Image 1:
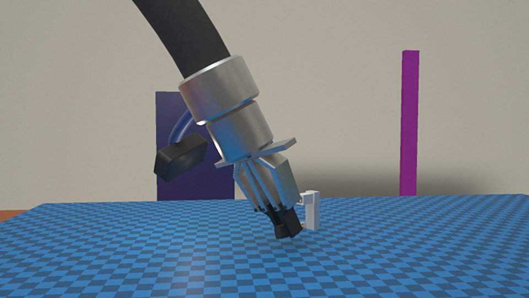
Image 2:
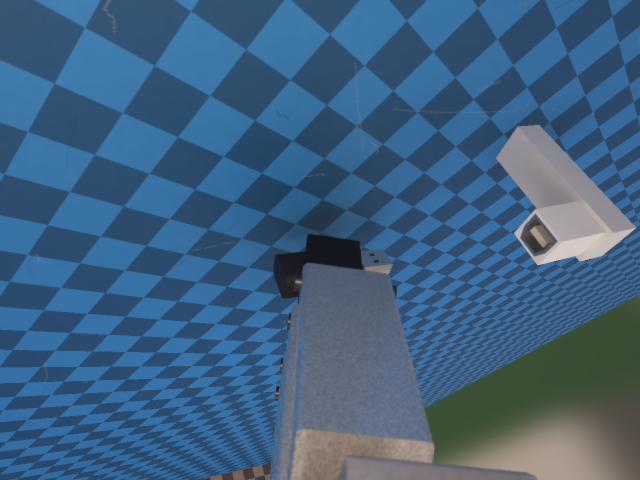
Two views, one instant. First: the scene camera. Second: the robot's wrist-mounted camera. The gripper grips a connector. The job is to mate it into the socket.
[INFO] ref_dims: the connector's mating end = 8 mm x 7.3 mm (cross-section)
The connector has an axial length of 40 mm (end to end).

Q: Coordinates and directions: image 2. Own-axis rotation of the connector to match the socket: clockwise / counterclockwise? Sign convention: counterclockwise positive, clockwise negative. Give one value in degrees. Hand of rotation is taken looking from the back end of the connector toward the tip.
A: -13

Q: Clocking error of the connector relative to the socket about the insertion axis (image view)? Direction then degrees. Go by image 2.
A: CCW 13 deg

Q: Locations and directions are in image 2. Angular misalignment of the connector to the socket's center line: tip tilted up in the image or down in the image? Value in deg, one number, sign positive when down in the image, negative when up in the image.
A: +4

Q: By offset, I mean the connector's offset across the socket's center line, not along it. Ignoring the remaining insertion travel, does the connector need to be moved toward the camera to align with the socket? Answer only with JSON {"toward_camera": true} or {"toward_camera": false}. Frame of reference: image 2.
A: {"toward_camera": true}

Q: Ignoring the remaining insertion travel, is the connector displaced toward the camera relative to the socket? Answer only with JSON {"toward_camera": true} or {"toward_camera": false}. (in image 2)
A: {"toward_camera": false}
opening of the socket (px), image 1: [299, 199]
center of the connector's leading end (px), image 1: [304, 224]
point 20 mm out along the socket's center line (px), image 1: [288, 201]
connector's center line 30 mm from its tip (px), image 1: [284, 230]
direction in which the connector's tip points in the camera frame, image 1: [0.78, -0.10, 0.62]
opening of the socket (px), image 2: [536, 237]
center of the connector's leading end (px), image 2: [385, 263]
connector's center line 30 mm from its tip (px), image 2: [307, 273]
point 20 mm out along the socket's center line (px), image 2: [483, 248]
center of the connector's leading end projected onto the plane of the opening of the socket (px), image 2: [450, 250]
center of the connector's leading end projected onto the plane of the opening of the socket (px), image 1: [321, 221]

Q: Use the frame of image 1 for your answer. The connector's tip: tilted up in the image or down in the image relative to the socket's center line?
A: up

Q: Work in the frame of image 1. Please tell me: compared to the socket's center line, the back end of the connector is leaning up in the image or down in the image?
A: down
